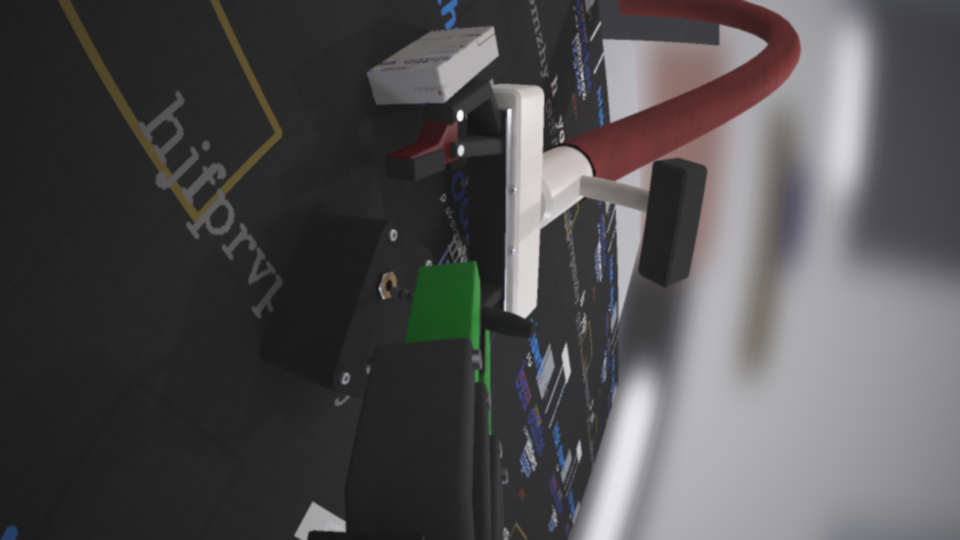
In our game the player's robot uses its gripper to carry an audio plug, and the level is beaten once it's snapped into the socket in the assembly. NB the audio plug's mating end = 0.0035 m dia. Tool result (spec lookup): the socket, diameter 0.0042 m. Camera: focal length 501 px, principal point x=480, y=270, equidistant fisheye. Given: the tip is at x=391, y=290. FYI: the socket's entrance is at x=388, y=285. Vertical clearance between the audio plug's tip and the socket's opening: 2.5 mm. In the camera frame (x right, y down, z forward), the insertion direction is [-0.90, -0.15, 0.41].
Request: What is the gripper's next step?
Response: Swing the audio plug's back end 4 degrees toward the top of the picture, pivoting on its tip. Shift the audio plug 1.6 mm toward the top of the picture and 1.4 mm to the far side. Then slide it straight in.
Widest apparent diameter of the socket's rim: 12 px
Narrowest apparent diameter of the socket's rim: 7 px
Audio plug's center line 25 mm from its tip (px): x=454, y=308
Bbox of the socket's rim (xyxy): [385, 279, 392, 291]
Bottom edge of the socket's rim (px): x=387, y=291
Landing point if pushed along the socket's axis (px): x=385, y=289
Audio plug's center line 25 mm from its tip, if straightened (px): x=455, y=304
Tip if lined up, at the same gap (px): x=394, y=286
